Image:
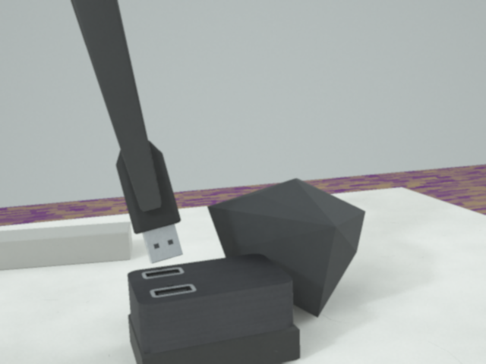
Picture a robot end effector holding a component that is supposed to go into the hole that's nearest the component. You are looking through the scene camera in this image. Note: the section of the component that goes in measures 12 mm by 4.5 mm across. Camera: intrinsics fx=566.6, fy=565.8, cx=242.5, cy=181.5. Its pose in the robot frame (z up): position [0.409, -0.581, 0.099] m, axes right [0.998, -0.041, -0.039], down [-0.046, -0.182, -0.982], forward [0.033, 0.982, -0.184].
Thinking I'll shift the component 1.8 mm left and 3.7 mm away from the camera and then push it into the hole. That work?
No. That move goes the wrong way. Tilt the component's back end 11° right and 18° toward the camera, pivoting on its leading end. Move the component 1.8 mm left and 3.7 mm toward the camera. Then slide it straight in.

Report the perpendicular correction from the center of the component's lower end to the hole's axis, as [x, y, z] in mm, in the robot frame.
[-1.3, -3.9, 0.0]

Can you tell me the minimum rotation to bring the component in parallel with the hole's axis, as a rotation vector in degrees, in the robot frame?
[16, 14, 0]

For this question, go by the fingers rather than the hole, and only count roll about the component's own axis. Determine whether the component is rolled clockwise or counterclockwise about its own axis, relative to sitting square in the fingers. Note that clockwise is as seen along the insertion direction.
counterclockwise

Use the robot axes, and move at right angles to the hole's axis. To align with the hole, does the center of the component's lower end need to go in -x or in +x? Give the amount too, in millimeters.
1.3 mm -x

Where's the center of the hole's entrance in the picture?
[162, 273]

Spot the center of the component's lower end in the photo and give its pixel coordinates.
[166, 259]

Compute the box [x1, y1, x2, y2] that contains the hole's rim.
[144, 268, 180, 277]

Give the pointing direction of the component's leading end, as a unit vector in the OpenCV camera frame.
[0.28, 0.96, -0.09]

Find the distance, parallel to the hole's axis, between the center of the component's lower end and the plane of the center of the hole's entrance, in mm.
3.8 mm

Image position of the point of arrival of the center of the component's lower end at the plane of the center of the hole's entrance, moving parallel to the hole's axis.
[167, 269]

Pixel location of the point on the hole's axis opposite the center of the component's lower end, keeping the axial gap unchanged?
[162, 262]

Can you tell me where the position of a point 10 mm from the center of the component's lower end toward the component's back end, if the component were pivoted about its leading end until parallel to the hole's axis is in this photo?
[165, 233]
